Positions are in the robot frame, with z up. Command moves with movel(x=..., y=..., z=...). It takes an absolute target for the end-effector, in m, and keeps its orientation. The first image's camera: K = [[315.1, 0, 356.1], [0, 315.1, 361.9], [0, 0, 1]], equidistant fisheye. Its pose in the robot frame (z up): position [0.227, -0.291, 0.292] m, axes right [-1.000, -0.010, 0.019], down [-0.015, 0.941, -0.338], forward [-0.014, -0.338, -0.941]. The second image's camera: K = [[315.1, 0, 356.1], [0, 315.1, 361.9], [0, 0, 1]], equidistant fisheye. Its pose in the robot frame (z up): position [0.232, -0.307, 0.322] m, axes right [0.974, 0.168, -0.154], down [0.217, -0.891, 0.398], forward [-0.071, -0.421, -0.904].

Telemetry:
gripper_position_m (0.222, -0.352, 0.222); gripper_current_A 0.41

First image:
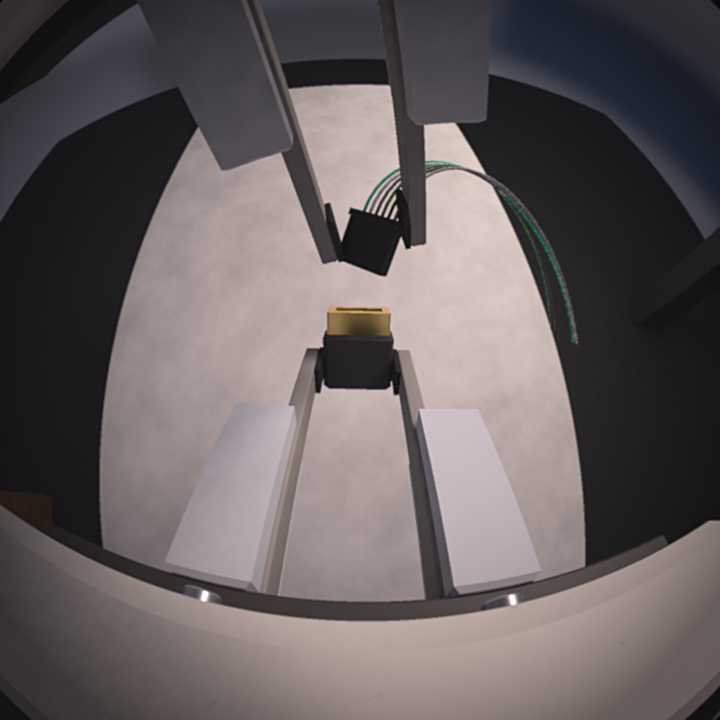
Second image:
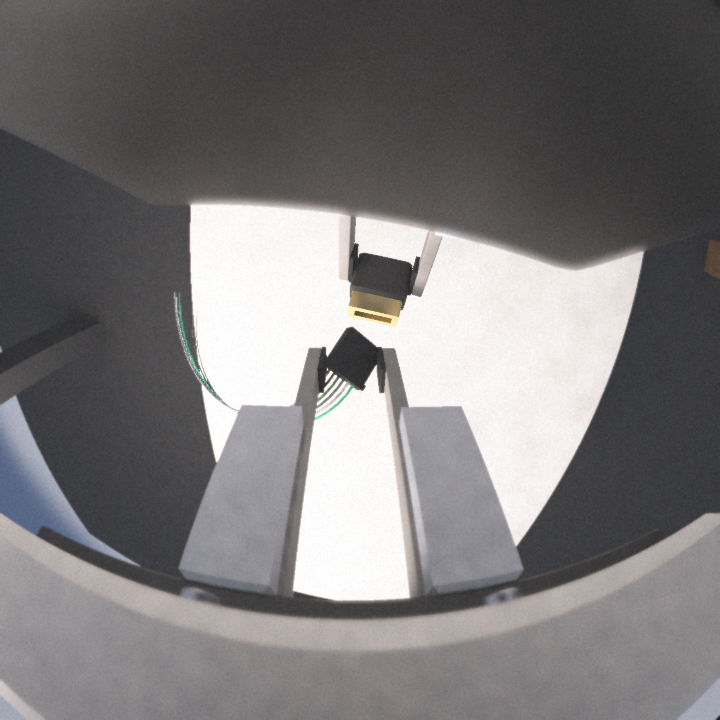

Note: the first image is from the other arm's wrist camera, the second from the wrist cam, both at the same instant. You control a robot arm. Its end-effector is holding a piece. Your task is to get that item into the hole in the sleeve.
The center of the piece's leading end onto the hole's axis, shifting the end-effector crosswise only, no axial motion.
movel(x=0.222, y=-0.360, z=0.213)
